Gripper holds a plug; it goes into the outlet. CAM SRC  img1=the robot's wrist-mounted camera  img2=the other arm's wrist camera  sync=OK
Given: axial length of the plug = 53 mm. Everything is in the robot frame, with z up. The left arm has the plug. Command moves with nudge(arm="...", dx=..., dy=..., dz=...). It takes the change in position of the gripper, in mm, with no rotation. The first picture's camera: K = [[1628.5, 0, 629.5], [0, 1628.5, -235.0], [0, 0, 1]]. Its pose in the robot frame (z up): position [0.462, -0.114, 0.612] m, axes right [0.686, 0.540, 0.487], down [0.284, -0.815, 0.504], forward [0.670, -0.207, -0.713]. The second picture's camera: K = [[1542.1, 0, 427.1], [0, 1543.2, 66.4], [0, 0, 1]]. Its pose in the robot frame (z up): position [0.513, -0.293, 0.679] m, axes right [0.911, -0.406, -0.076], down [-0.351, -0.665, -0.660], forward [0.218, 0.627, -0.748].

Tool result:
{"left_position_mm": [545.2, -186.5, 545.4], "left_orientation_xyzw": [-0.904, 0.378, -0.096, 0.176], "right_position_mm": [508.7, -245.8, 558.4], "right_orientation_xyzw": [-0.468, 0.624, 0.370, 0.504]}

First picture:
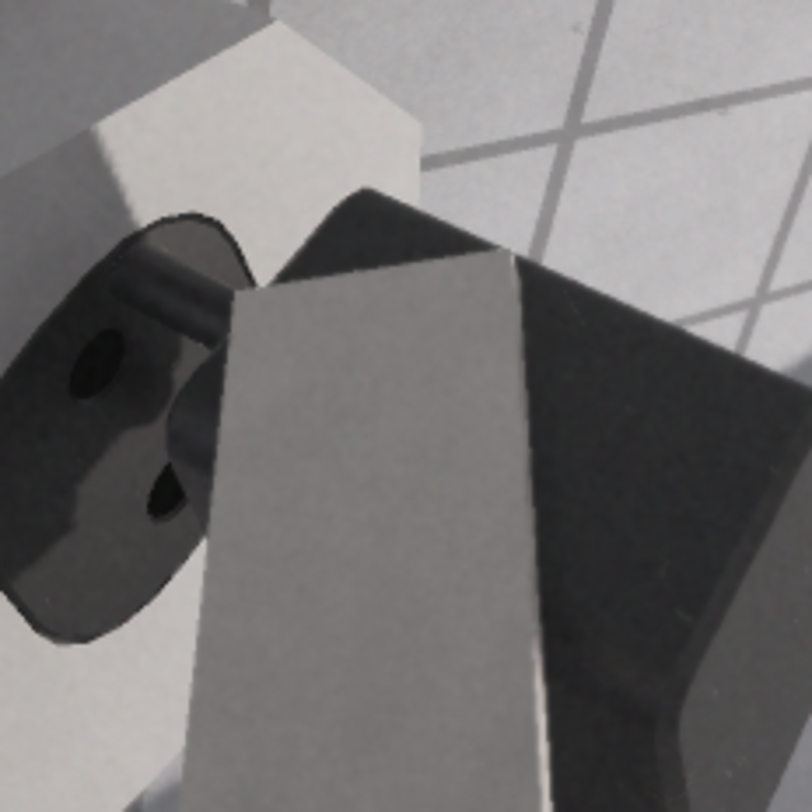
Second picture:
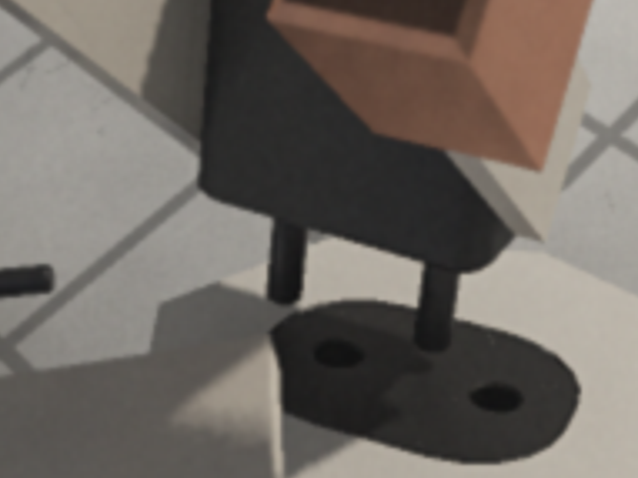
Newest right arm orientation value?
[-0.468, 0.624, 0.370, 0.504]

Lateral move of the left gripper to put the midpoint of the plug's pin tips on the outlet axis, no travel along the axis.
nudge(arm="left", dx=4.3, dy=-8.5, dz=1.9)
